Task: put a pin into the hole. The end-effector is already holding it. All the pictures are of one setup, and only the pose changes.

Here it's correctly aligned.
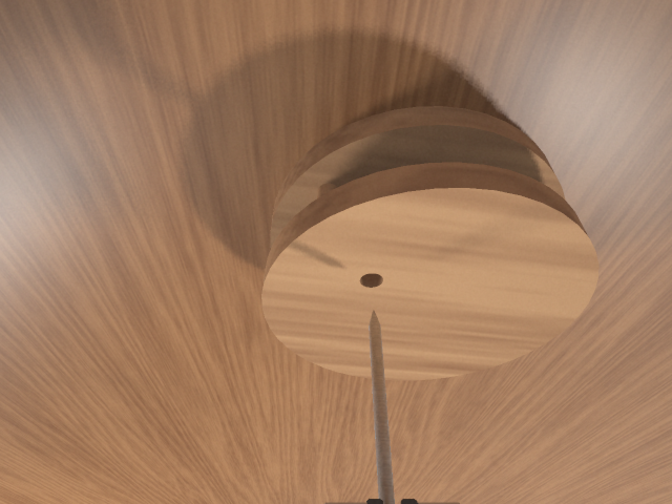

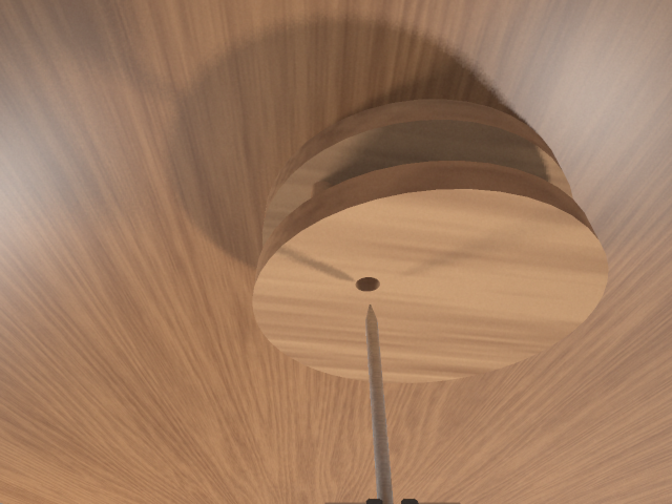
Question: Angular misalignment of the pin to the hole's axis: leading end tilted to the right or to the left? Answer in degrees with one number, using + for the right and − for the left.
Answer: -0.8
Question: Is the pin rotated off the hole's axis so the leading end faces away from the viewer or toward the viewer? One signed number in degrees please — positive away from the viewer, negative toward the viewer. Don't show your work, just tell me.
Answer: -2.0
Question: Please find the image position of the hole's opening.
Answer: (367, 284)
